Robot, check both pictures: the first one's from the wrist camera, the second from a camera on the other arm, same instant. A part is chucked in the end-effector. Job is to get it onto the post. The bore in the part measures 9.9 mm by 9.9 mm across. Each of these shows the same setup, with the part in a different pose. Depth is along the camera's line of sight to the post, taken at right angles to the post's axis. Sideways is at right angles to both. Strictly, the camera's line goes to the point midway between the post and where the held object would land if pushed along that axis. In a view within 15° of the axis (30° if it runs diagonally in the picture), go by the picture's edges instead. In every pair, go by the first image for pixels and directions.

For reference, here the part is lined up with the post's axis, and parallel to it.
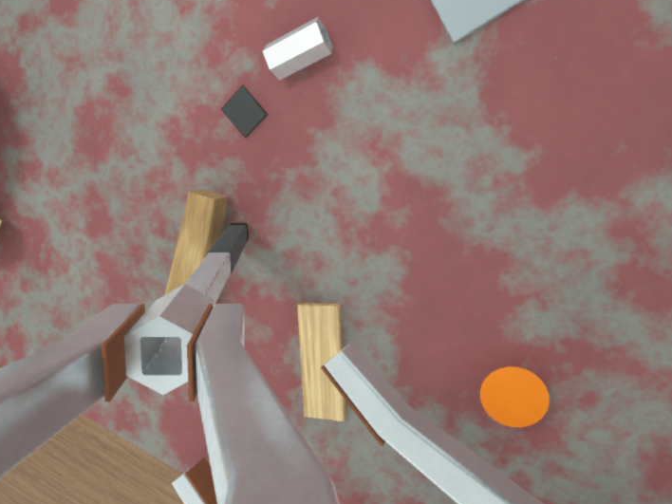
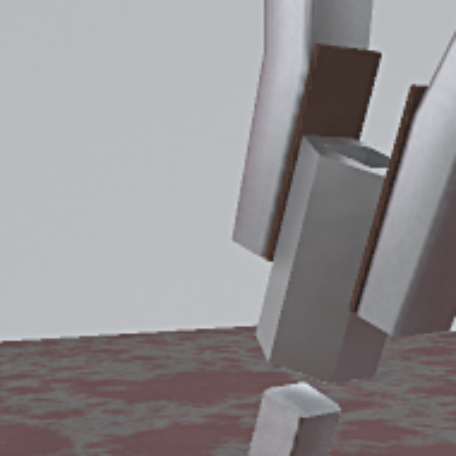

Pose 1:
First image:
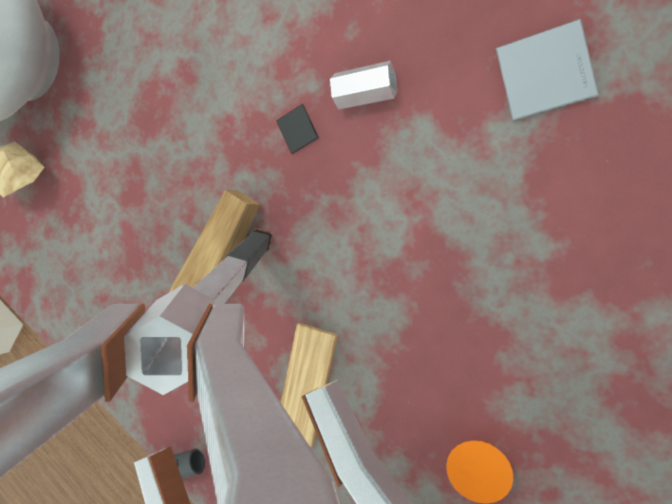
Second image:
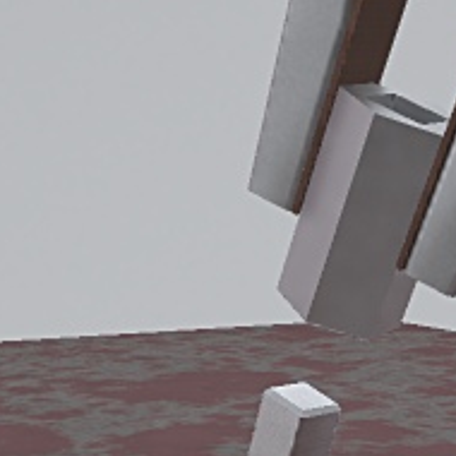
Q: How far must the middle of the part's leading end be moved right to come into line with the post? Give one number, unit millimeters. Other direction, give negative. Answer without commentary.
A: -0.8

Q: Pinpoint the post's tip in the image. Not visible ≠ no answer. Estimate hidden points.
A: [196, 309]

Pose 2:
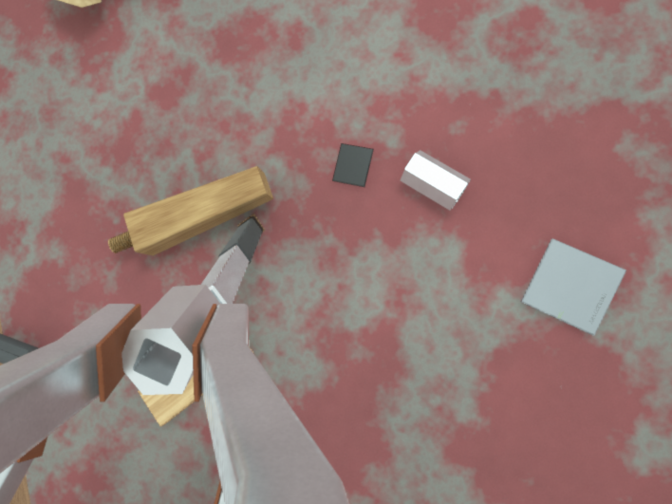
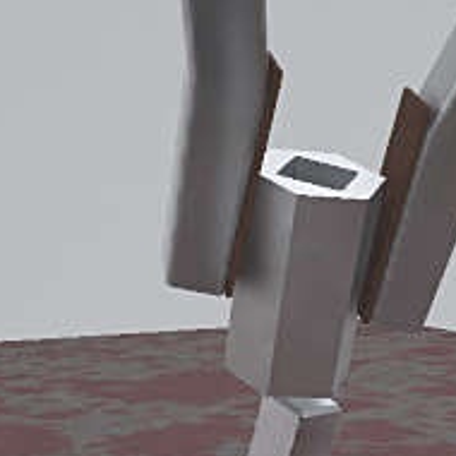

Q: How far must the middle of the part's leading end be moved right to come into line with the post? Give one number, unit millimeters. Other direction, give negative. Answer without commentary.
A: 3.1

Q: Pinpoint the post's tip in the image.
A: [209, 306]

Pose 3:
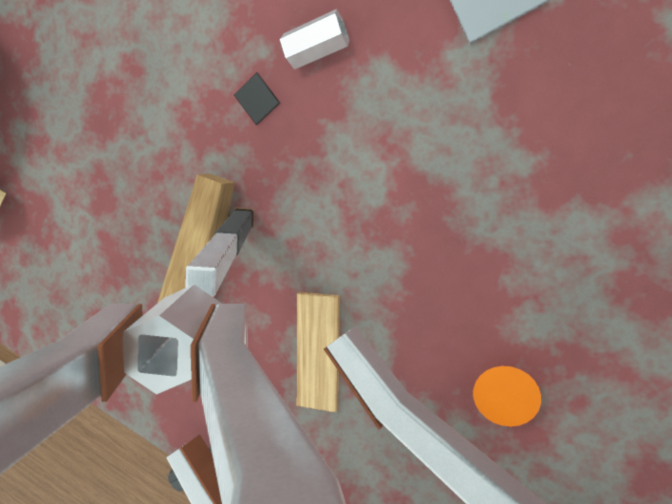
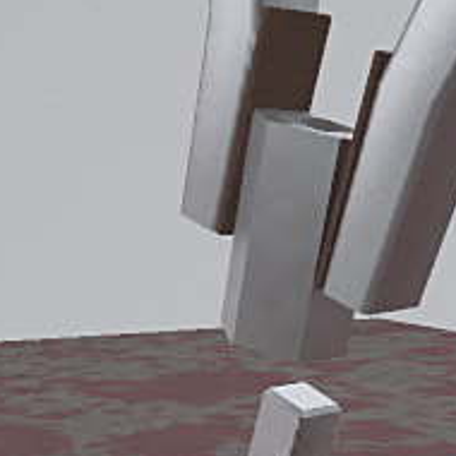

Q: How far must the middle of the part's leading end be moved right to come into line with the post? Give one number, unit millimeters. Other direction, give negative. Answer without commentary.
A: 0.8

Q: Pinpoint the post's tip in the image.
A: [200, 282]

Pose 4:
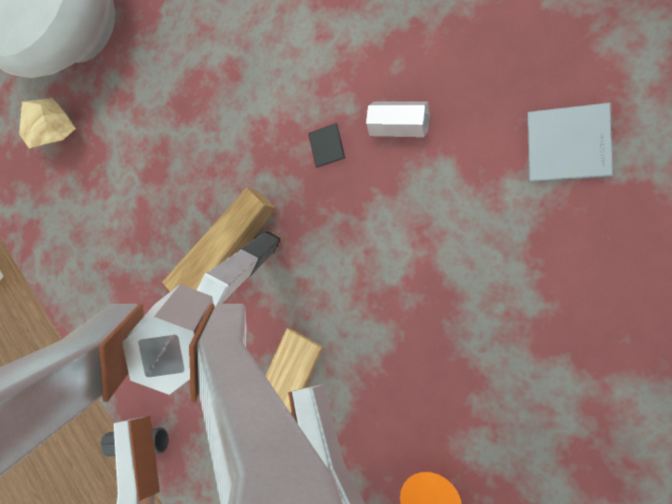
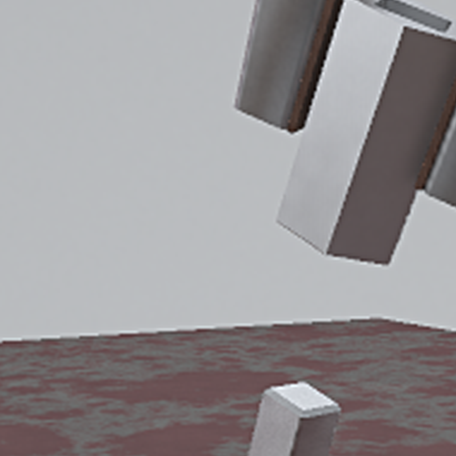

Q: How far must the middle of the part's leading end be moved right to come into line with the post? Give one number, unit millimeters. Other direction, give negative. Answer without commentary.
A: 0.9

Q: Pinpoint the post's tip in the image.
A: [210, 291]
